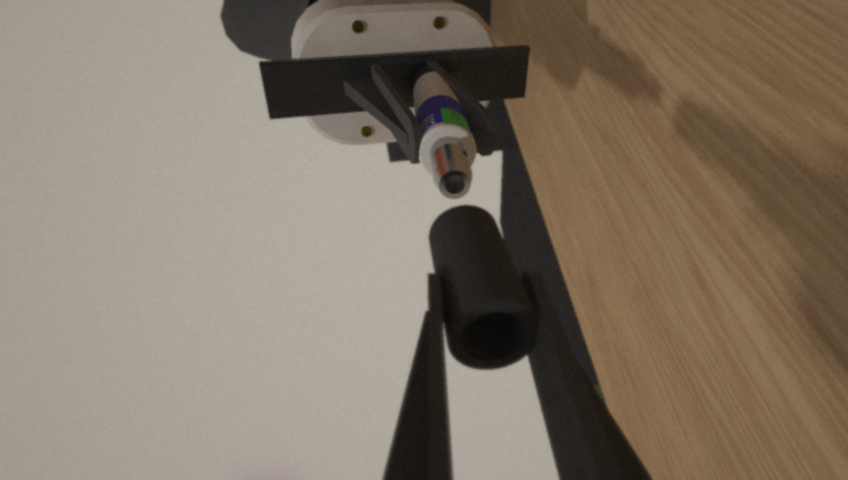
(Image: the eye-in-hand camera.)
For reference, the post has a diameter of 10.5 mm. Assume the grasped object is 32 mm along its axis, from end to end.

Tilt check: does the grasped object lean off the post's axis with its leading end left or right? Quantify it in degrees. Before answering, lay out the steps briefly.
Leading end at (463, 234)
30 mm back along its center line: (491, 328)
If it were straight, that would be at (483, 329)
The difference has a component of 7.7 px right
At about 5.97 px/mm, that's 7.7 / 5.97 = 1.3 mm
Its tail end leans asin(1.3 / 30) = 2° that way, so its leading end points left
Answer: 2 deg left

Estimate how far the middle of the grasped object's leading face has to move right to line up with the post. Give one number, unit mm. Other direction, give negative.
0.6

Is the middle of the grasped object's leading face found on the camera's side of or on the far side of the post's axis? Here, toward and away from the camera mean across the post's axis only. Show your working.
Leading end at (463, 234), post at (454, 185)
Gap along the axis ≈ 19.7 mm
Pushed straight on, it lands at (454, 194)
Its miss has a component of 9.1 px away from the camera
Scale that way ≈ 3.48 px/mm
Offset = 9.1 / 3.48 = 2.6 mm
Answer: Far side

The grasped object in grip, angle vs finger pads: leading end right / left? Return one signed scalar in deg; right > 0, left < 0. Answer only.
-4
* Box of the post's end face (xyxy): [438, 170, 470, 199]
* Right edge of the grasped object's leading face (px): (497, 226)
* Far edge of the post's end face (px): (457, 198)
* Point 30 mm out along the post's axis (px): (469, 250)
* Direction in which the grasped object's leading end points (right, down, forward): [-0.09, -0.53, 0.84]
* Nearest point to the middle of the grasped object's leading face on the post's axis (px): (463, 224)
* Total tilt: 2 deg
